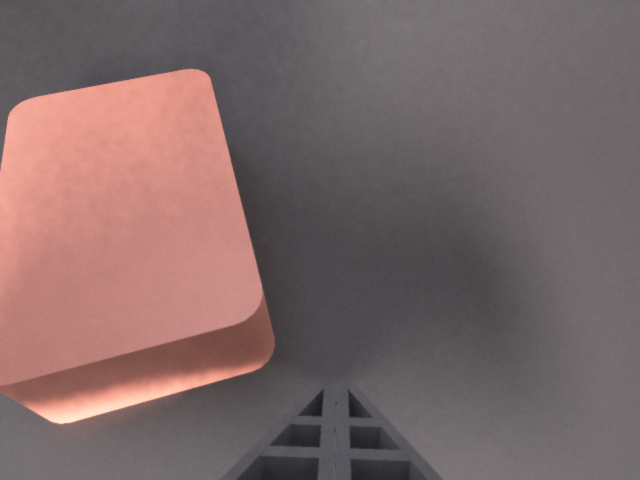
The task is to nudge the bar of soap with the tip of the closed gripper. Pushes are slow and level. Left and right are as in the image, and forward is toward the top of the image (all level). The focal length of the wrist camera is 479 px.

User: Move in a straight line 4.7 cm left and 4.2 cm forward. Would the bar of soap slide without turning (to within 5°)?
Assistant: Yes.

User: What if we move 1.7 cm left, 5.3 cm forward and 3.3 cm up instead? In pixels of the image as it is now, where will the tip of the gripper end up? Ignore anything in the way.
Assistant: (254, 114)

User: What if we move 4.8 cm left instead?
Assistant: (106, 406)

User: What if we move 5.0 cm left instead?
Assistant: (97, 407)

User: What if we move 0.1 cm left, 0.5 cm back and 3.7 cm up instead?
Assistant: (327, 363)

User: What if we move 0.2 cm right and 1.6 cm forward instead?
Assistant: (343, 333)

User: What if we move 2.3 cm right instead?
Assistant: (446, 404)
